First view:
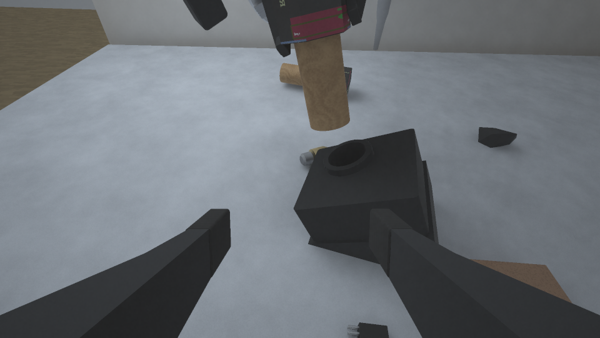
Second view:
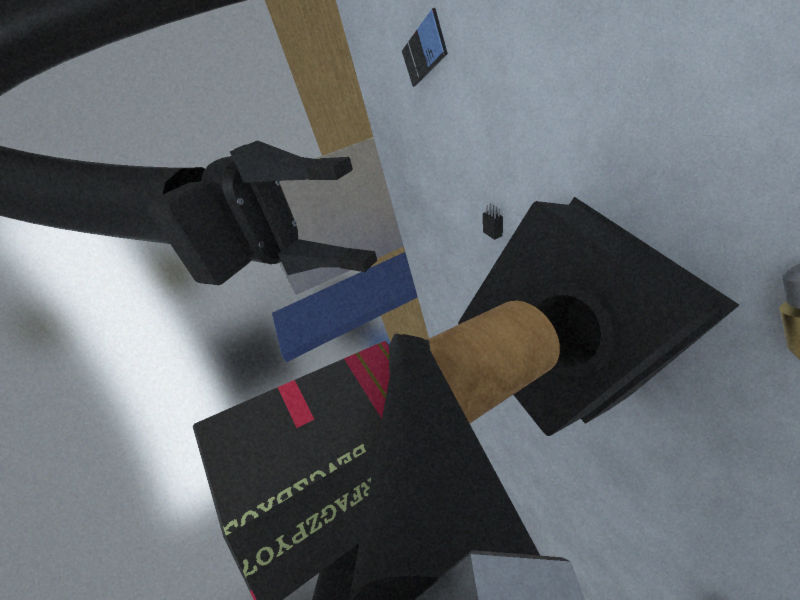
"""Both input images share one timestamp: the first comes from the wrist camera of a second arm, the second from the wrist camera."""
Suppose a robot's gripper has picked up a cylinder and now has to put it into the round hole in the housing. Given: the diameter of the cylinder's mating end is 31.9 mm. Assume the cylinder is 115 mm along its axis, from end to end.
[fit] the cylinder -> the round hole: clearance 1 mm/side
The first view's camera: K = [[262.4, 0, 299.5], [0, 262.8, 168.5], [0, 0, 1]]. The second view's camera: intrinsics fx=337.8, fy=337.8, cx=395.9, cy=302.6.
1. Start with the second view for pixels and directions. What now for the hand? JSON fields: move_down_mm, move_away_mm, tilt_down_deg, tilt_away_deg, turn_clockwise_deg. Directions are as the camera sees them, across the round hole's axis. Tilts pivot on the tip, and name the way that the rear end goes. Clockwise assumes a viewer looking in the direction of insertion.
{"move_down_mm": 1.5, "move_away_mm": 2.2, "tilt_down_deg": -11, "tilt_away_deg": -8, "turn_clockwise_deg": 0}

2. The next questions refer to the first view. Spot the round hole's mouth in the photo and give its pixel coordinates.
(346, 153)

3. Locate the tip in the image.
(329, 122)

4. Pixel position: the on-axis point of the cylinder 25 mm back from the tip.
(325, 91)

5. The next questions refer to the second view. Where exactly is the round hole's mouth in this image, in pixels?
(562, 330)

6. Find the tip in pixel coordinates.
(523, 337)

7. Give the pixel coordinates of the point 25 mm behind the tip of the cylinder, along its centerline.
(480, 361)

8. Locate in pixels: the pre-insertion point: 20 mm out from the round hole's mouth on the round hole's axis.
(537, 337)

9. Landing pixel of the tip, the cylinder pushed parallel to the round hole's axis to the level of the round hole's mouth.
(565, 326)

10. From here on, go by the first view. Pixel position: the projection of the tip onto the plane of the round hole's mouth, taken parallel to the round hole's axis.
(343, 154)
